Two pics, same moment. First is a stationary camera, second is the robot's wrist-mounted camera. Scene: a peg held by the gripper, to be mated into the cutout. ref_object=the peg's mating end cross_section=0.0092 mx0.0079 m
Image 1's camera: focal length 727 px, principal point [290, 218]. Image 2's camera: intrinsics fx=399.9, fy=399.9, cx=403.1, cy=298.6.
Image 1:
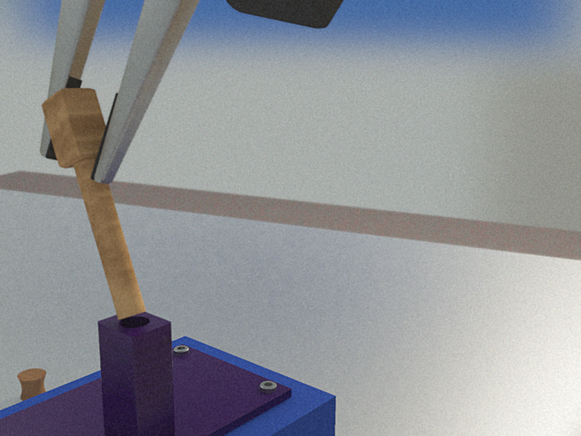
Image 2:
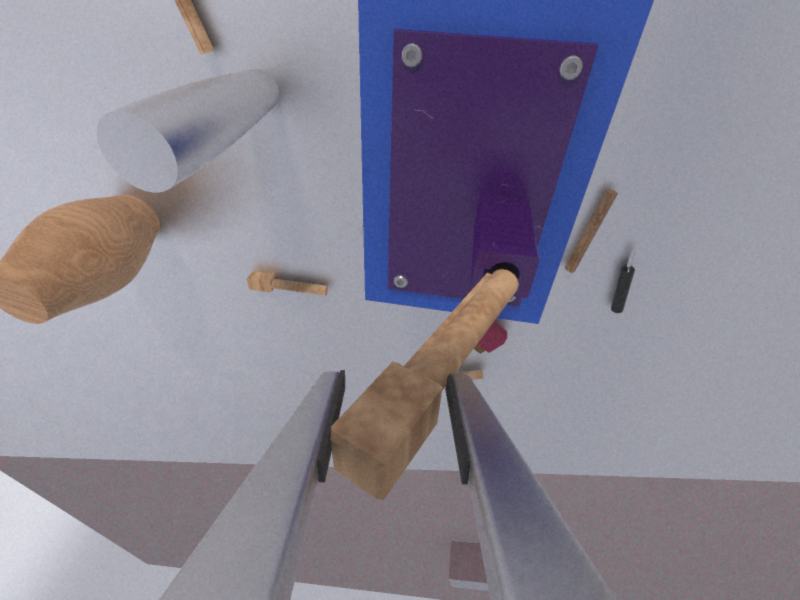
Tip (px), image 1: [132, 315]
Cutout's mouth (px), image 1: [134, 322]
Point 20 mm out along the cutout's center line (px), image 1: [131, 253]
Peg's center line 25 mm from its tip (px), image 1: [107, 229]
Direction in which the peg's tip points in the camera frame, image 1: [0.29, 0.96, -0.05]
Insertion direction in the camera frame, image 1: [-0.01, 0.97, 0.25]
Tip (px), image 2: [504, 282]
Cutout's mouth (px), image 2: [503, 275]
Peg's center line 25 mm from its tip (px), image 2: [463, 333]
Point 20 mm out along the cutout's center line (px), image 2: [506, 323]
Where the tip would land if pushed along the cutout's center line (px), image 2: [504, 277]
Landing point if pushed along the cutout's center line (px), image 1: [132, 323]
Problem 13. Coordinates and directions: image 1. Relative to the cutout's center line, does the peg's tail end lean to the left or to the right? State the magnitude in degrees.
Left, 13.3°
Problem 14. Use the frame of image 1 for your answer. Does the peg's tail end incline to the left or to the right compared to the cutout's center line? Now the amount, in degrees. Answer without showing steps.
Left, 13.3°
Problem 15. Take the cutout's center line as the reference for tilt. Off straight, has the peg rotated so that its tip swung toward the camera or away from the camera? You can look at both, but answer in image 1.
Toward the camera
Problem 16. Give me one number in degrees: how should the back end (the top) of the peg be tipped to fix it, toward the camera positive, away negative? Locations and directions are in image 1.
+20.4°
